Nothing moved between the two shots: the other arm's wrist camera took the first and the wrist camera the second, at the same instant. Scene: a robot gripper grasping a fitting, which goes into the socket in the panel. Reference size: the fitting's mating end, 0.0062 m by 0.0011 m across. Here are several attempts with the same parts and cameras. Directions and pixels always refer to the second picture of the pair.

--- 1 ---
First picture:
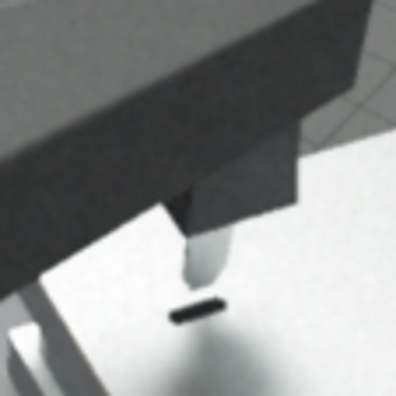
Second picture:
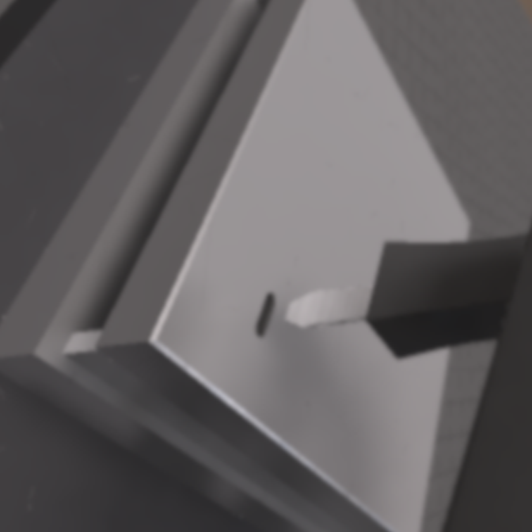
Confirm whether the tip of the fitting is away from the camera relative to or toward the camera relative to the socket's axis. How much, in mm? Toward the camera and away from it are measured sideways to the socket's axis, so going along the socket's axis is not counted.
0 mm

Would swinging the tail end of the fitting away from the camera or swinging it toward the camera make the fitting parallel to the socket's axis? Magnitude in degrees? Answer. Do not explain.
0°

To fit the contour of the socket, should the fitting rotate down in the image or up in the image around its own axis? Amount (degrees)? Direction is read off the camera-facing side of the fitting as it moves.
0°

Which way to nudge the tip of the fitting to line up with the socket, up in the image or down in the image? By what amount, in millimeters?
0 mm
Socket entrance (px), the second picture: [265, 314]
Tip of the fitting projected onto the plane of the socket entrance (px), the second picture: [265, 314]

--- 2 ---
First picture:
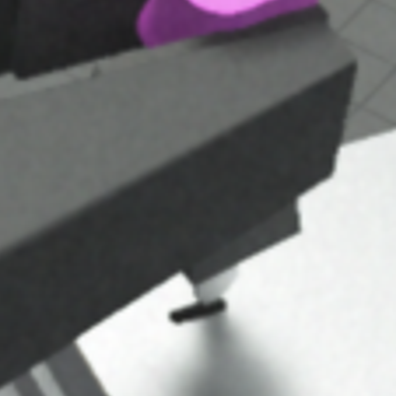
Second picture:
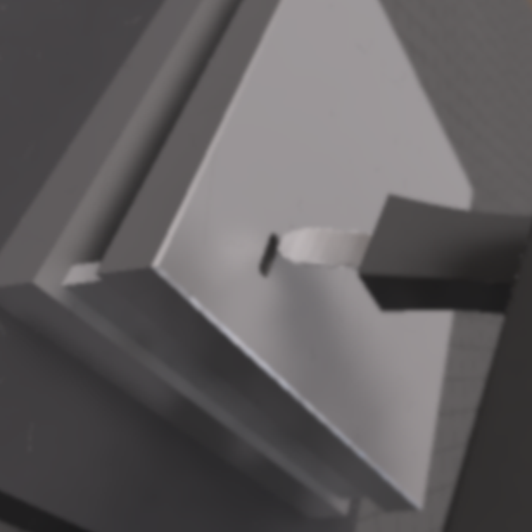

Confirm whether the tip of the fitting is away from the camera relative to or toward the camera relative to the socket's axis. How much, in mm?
Away, 1 mm

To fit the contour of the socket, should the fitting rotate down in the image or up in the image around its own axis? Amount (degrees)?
Up, 4°

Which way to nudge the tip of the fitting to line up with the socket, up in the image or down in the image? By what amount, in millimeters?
Down, 1 mm
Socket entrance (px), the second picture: [269, 254]
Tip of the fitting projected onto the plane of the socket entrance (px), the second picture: [273, 244]

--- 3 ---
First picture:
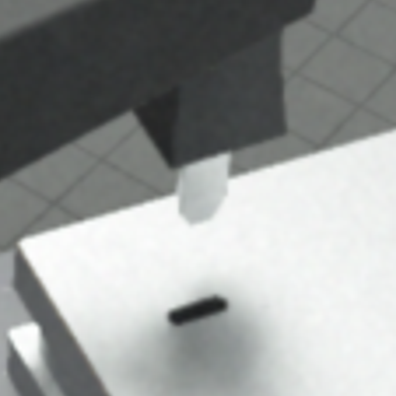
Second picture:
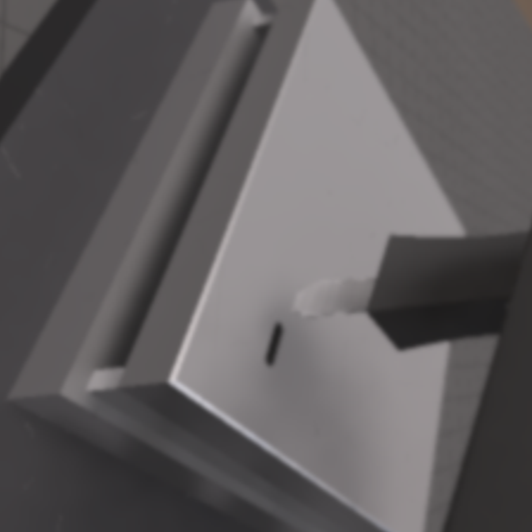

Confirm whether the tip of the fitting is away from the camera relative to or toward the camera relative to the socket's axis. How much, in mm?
Toward, 4 mm

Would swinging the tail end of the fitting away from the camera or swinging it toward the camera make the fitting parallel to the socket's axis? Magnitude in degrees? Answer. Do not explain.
Away, 3°

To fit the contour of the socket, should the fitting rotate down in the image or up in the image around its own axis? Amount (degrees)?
Down, 2°

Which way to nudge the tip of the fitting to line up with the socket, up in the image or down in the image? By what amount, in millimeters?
Down, 6 mm
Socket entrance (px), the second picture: [274, 344]
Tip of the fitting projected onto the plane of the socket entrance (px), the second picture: [256, 305]

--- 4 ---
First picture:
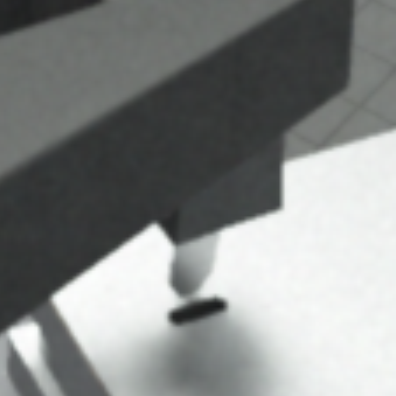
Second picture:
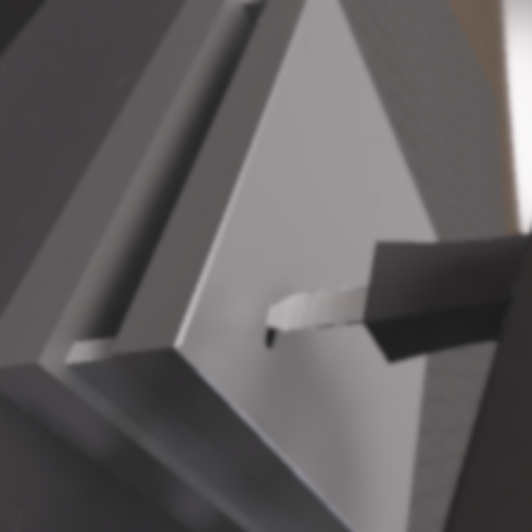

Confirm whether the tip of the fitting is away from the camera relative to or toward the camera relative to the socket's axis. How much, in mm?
Toward, 2 mm

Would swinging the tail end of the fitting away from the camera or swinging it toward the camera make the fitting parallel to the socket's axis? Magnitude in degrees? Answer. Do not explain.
0°

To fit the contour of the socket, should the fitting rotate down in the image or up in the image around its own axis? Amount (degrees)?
Up, 2°

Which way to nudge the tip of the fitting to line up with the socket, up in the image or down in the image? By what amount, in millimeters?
Down, 1 mm
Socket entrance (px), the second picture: [273, 325]
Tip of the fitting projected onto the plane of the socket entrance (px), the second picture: [266, 316]

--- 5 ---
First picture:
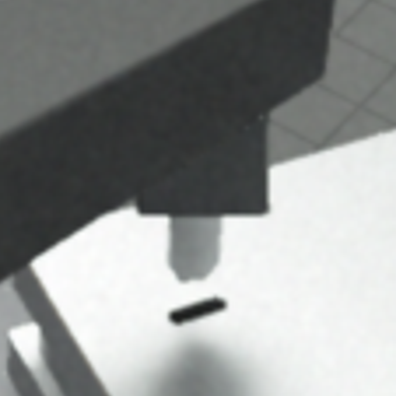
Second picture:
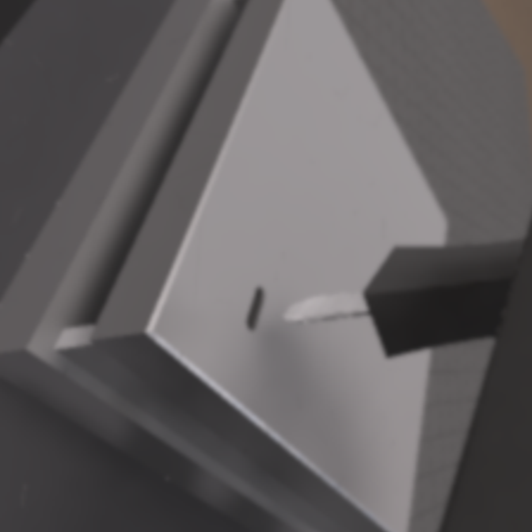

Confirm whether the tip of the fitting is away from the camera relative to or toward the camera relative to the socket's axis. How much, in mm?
Toward, 1 mm

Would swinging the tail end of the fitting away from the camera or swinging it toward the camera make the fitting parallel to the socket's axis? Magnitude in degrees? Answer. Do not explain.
Away, 3°

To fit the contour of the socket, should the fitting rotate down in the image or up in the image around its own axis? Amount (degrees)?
Down, 24°

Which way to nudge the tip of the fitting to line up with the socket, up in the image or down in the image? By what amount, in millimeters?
Up, 1 mm
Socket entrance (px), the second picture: [255, 308]
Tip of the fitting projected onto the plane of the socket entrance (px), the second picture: [253, 316]
